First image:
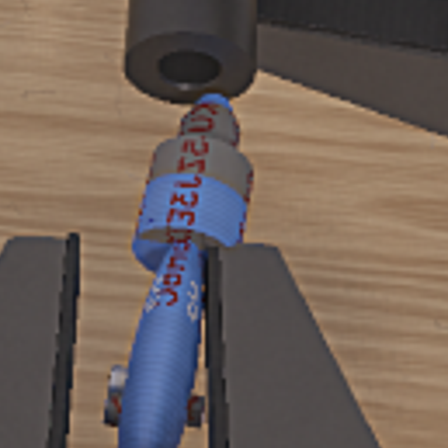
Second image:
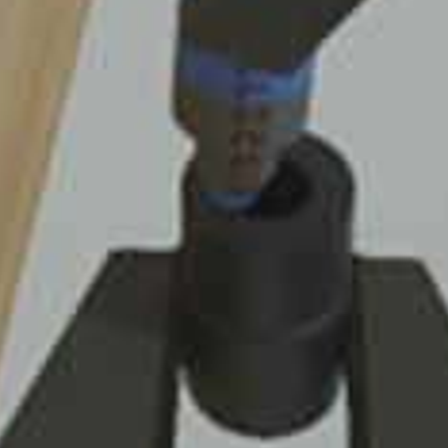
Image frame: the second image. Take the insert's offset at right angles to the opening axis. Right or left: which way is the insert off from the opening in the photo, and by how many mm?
Left, 3 mm
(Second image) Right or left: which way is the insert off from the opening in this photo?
It's off to the left.
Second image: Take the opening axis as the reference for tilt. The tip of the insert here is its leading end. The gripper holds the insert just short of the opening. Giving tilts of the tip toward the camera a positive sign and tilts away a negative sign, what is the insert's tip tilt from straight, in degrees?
+7°
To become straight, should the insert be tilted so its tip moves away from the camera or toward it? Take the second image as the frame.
It should be tilted so its tip moves away from the camera.
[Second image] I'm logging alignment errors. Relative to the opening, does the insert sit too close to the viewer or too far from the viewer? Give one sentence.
It sits too close to the viewer.
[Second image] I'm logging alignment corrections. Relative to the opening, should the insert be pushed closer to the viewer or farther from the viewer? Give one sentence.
It should be pushed farther from the viewer.
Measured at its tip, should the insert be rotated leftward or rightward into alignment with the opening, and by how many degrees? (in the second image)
Rightward, 4°
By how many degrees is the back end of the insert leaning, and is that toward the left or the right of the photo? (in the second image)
4°, toward the right.
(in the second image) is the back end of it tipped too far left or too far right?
right
